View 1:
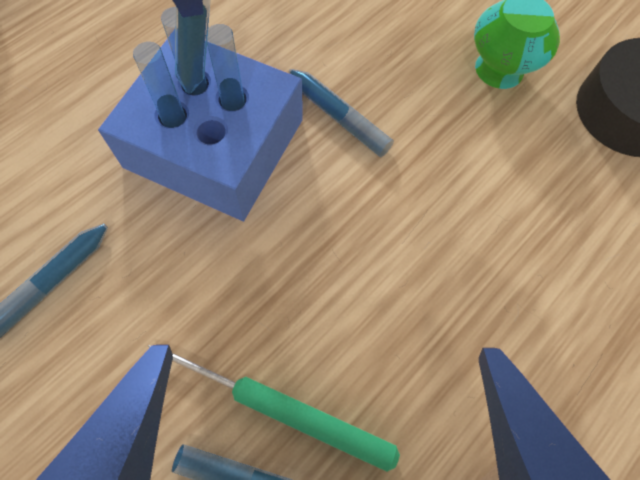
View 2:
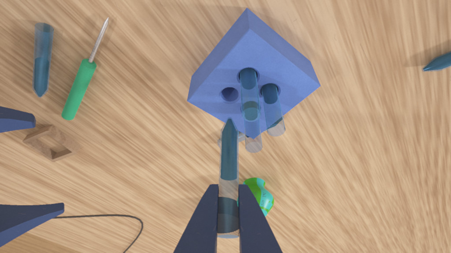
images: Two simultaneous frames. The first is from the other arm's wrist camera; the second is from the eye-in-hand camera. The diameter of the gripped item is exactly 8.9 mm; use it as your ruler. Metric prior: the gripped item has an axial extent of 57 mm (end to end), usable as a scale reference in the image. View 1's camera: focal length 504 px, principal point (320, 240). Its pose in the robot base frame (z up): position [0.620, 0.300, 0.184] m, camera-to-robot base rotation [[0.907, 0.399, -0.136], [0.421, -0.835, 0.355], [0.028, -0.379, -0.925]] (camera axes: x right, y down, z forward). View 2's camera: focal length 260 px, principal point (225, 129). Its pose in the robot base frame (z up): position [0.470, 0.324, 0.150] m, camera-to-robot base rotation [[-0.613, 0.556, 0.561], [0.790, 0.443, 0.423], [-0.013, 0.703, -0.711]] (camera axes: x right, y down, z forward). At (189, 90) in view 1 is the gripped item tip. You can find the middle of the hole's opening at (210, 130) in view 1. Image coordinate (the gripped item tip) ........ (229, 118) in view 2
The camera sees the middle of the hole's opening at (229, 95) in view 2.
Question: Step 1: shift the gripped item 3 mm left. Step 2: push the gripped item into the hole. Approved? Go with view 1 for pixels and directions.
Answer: No. That move goes the wrong way. Swing the gripped item's tail end 13 degrees left, pivoting on its tip. Move the gripped item 3 mm right. Then guide it straight in.

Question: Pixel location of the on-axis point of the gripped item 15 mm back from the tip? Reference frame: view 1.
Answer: (190, 56)

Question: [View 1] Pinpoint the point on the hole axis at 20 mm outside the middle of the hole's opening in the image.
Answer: (200, 95)

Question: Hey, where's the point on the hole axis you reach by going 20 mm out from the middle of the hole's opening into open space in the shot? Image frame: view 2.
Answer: (229, 118)

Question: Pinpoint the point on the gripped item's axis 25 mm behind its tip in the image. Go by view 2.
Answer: (229, 162)

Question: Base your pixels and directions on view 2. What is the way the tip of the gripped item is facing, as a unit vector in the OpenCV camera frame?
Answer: [0.02, -0.85, 0.53]

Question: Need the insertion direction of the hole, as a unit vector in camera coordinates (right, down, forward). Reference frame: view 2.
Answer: [0.01, -0.70, 0.71]

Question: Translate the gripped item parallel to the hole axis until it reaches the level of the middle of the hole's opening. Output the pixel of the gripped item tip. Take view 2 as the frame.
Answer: (229, 91)

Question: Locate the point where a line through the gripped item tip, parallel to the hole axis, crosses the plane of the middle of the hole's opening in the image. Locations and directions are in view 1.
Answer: (202, 131)
